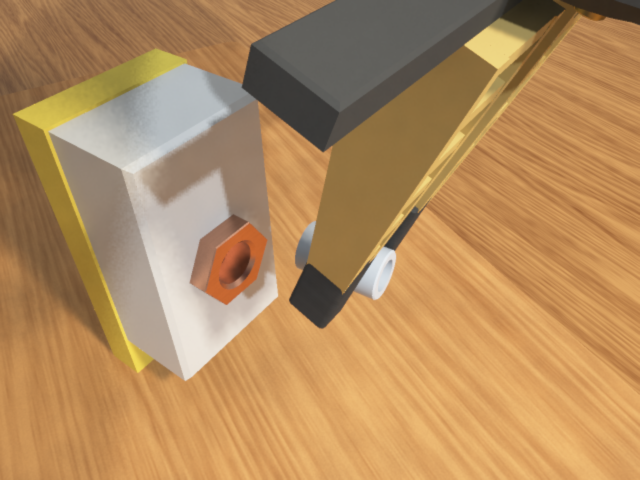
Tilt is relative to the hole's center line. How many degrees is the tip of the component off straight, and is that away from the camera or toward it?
6.3°, toward the camera
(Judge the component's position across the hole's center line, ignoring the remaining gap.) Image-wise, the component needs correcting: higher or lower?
Lower
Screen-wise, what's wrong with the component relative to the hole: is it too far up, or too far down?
It's too far up on the screen.
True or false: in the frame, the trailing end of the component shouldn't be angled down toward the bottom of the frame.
False
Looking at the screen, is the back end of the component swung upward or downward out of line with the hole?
upward
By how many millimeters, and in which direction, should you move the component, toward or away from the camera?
29.6 mm away from the camera
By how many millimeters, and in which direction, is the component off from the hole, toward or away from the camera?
29.6 mm toward the camera
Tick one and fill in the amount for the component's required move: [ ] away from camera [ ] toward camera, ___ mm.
Away from camera, 29.6 mm
